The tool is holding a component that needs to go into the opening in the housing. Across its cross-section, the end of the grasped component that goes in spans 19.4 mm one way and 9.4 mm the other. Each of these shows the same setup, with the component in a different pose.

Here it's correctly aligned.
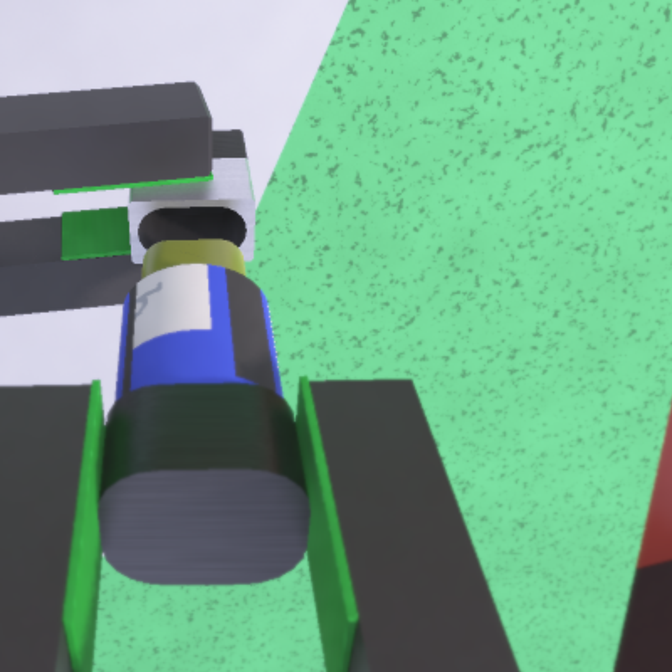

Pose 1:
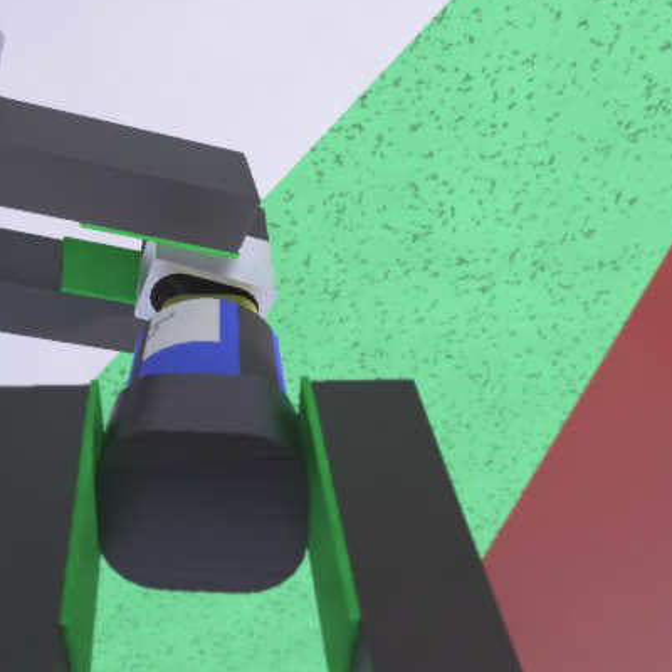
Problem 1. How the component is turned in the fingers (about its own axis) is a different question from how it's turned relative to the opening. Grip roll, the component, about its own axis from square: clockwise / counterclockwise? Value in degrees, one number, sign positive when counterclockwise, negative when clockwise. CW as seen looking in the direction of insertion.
-1

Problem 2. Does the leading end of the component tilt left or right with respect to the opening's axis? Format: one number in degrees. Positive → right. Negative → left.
+2

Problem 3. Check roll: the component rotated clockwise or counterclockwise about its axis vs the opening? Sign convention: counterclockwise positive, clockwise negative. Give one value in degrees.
+19

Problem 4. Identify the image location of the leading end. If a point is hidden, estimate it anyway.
[209, 315]

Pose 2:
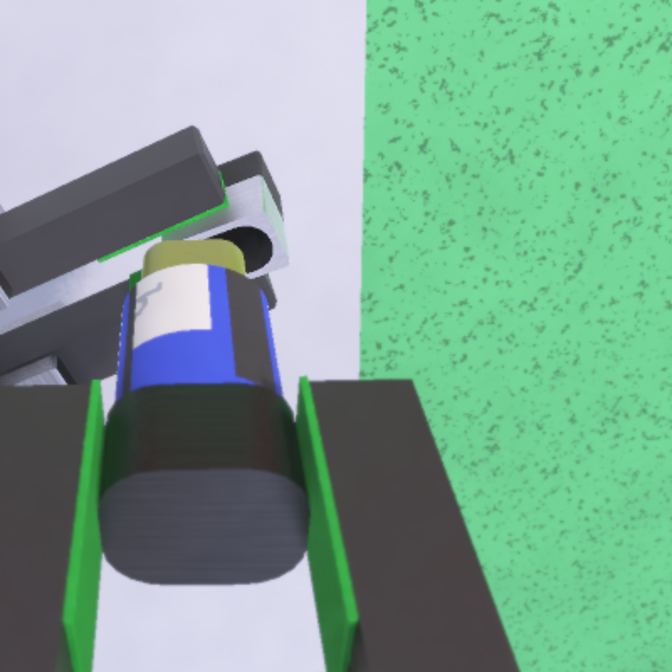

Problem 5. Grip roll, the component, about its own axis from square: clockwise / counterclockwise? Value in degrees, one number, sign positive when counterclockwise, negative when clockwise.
0

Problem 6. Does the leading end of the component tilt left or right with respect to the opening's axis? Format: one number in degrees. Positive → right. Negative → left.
-3

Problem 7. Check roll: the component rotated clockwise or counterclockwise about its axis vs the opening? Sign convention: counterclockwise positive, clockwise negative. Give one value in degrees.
-24

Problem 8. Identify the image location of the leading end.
[193, 259]

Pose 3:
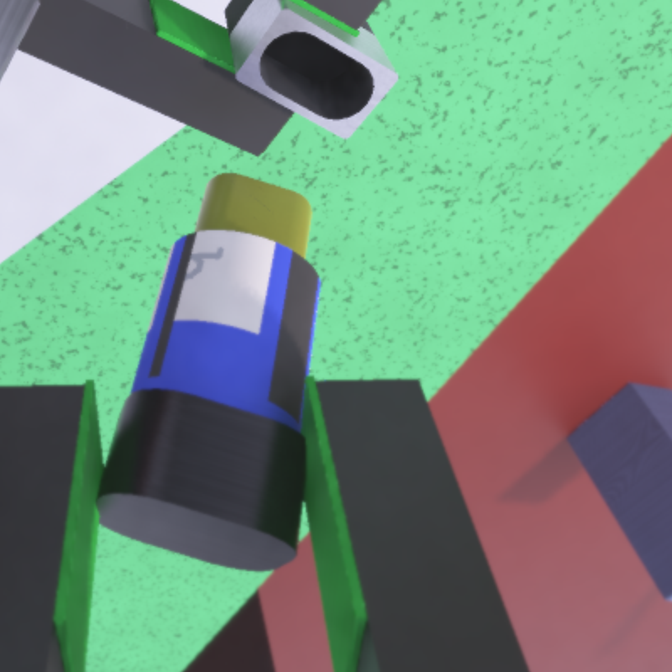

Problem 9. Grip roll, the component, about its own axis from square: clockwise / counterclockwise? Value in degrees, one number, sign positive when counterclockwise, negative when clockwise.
-13

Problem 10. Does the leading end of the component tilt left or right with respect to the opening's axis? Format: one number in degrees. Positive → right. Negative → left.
+18

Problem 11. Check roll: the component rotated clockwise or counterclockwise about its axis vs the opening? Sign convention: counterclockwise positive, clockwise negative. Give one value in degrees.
+17

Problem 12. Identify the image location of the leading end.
[259, 196]

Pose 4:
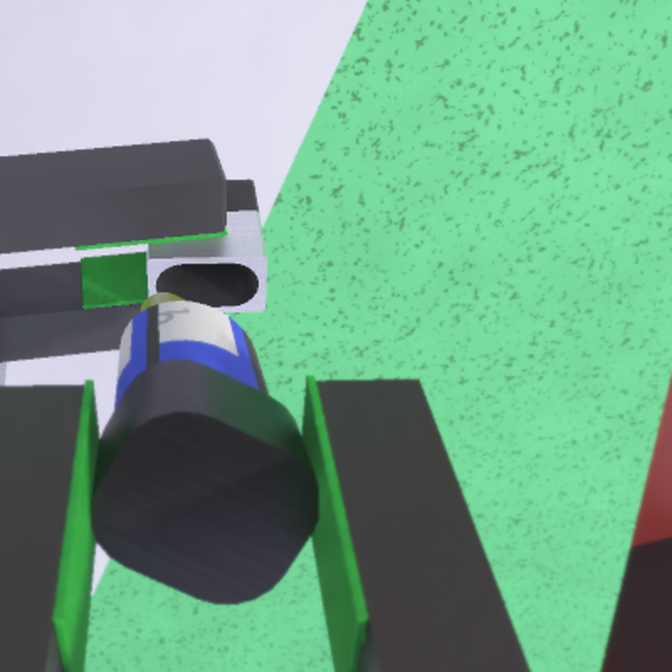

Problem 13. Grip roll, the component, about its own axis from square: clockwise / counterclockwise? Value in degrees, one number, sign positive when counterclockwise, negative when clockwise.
-30

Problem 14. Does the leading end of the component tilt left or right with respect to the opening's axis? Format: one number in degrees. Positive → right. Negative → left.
-2

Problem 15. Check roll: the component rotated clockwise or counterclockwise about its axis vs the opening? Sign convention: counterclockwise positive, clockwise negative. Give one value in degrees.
-30

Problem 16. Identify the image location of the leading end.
[185, 324]

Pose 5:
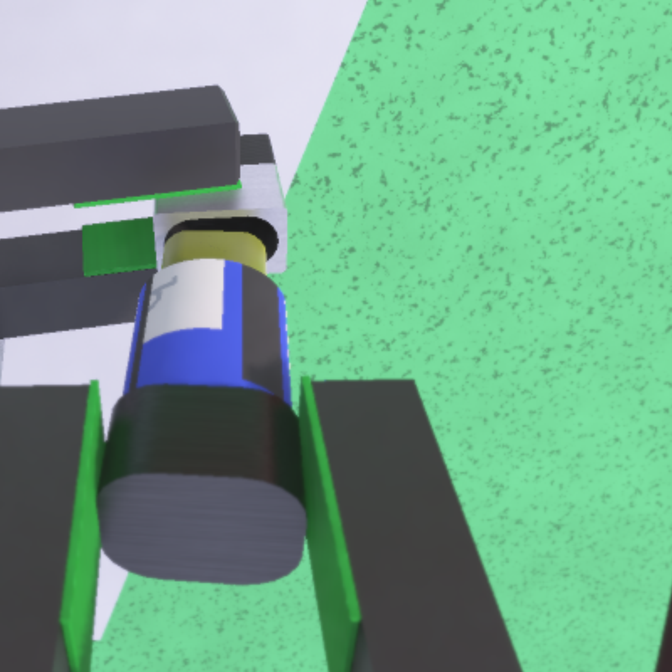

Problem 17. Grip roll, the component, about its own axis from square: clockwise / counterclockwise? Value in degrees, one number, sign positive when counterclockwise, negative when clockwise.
0

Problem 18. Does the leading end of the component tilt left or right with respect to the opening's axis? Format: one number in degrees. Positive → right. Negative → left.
+5

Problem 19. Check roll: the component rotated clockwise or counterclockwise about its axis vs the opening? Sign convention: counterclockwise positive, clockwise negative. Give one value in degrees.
-2

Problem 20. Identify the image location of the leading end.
[214, 249]

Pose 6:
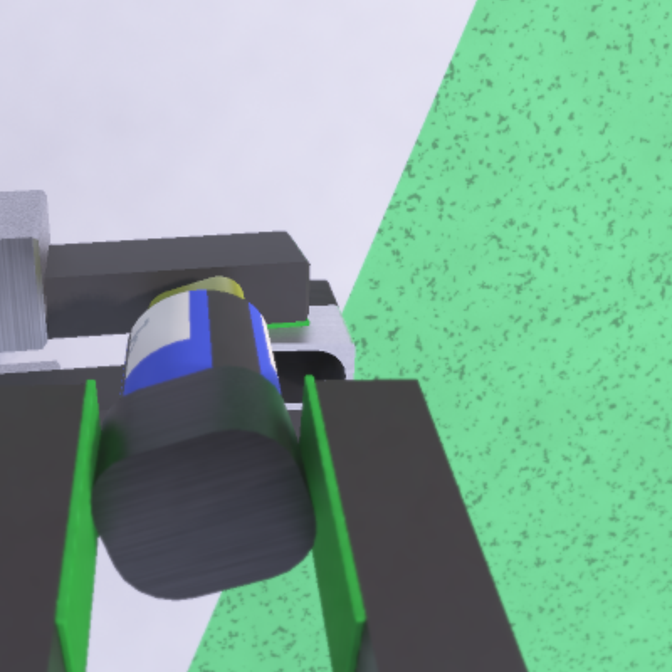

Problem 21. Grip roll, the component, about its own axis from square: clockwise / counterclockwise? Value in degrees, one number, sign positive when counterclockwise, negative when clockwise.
+18

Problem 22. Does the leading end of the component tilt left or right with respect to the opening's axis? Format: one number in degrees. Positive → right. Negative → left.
-1

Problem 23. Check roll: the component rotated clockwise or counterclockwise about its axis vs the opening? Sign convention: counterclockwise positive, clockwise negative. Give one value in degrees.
+18

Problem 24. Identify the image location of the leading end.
[195, 304]

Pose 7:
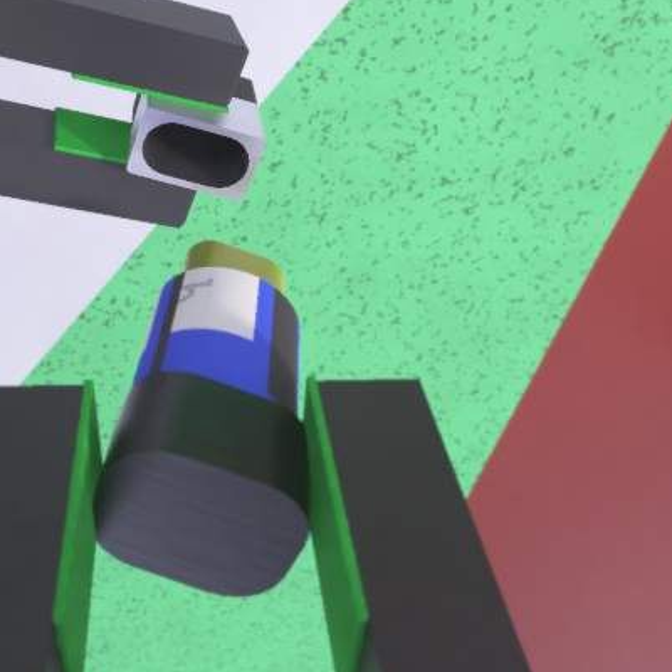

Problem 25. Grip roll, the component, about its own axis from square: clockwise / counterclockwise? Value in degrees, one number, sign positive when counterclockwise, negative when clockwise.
-19

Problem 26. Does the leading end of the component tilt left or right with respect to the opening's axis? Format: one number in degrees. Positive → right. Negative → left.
+9

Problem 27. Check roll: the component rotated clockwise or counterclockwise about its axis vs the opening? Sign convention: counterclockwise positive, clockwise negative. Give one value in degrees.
0

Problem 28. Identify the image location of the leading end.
[235, 267]
